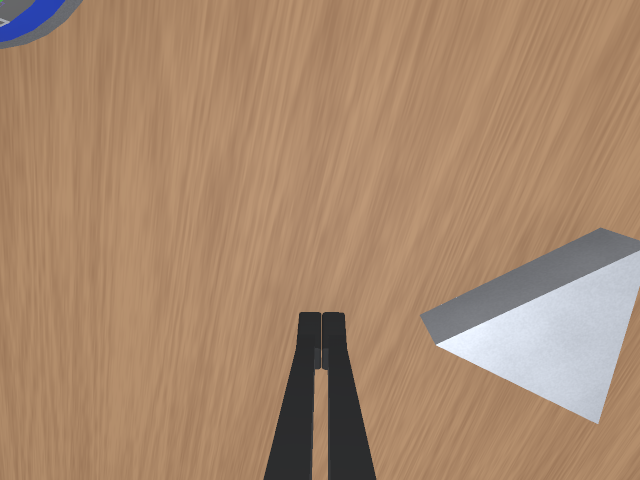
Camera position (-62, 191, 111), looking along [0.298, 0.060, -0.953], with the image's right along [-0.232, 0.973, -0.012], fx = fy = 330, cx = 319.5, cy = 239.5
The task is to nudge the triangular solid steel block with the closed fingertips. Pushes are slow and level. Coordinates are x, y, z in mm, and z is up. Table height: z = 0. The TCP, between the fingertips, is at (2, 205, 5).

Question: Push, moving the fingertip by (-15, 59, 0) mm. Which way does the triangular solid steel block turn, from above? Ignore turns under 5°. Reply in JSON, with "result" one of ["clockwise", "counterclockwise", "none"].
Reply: {"result": "none"}

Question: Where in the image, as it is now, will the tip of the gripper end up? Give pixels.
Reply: (488, 319)

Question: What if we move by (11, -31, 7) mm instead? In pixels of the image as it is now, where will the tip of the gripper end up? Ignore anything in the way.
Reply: (228, 340)

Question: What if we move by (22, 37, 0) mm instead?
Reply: (400, 388)

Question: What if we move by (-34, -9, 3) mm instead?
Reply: (320, 233)
